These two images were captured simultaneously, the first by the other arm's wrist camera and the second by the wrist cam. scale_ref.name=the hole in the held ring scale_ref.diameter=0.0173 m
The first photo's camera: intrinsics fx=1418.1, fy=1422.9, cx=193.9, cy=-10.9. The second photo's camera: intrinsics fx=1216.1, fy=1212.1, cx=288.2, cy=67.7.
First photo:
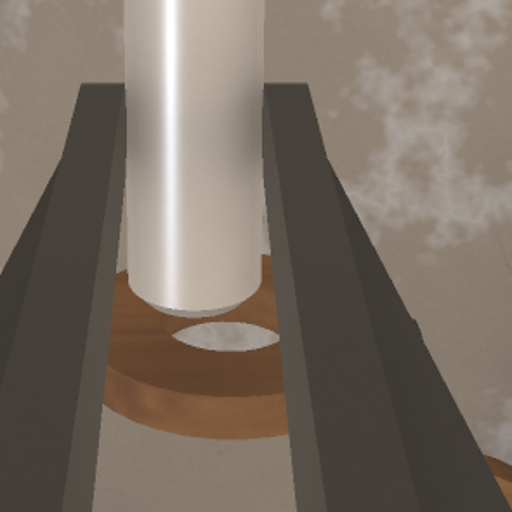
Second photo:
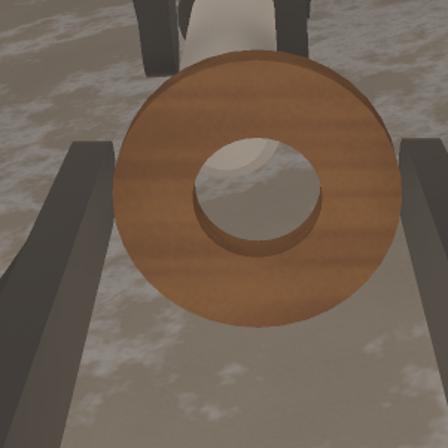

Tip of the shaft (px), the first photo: (194, 293)
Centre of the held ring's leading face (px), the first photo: (227, 316)
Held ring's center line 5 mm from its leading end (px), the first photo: (227, 352)
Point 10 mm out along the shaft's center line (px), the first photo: (194, 366)
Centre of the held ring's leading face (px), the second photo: (257, 183)
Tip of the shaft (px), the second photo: (225, 129)
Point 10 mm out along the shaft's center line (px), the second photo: (223, 156)
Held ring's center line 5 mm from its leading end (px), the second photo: (257, 197)
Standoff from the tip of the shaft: 6 mm
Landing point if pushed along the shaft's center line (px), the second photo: (257, 165)
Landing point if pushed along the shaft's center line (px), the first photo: (228, 271)

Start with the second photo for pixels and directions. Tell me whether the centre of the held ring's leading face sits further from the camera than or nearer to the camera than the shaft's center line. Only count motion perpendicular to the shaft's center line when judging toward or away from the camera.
Further

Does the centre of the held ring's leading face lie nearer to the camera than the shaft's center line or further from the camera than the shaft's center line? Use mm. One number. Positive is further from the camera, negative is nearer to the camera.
5

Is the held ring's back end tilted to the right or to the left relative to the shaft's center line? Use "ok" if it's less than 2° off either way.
ok

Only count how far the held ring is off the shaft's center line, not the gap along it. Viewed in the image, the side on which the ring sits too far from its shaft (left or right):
Right

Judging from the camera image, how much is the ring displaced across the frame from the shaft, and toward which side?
5 mm toward the right
